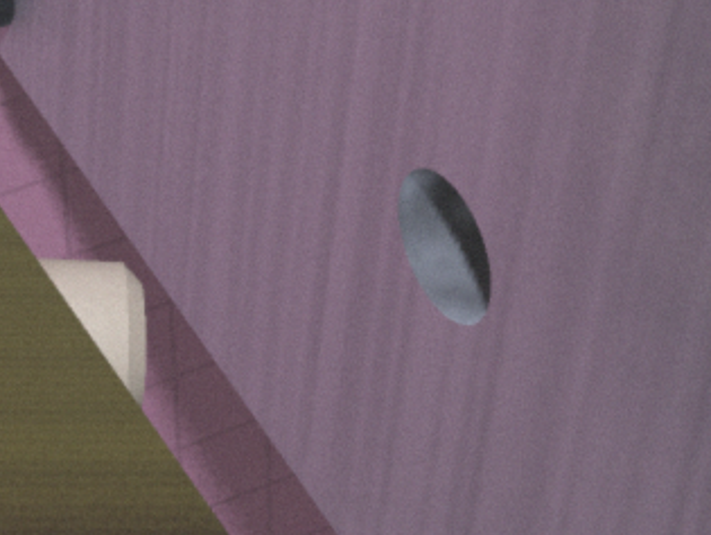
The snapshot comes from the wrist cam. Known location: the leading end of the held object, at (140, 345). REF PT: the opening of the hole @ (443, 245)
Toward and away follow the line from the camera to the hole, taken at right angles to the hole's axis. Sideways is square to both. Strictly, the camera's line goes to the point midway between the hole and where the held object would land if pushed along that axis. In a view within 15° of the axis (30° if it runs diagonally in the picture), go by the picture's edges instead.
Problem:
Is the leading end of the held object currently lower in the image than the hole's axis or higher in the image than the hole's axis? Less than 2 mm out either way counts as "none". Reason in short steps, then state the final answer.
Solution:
Tip at (140, 345), hole at (443, 245)
Gap along the axis ≈ 15.1 mm
Pushed straight in, it lands at (447, 260)
Its miss has a component of 15.4 px toward the bottom of the picture
Scale that way ≈ 24.17 px/mm
Offset = 15.4 / 24.17 = 0.6 mm
Answer: none
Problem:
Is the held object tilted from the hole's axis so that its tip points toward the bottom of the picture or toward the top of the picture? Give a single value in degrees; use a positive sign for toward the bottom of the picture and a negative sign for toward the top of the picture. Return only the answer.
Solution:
18
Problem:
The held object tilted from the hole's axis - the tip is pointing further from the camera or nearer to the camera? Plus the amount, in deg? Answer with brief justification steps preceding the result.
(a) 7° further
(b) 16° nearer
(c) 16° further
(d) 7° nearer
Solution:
If it were straight, the held object would be seen about 69° from end-on
It's seen about 85° from end-on
Its back end leans 85 - 69 = 16° further from the camera, so its tip points nearer to the camera
Answer: b
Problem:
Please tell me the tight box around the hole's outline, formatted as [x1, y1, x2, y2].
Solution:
[398, 168, 491, 324]
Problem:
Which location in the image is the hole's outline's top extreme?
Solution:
(415, 169)
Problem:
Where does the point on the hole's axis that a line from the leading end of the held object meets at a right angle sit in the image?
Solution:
(136, 330)
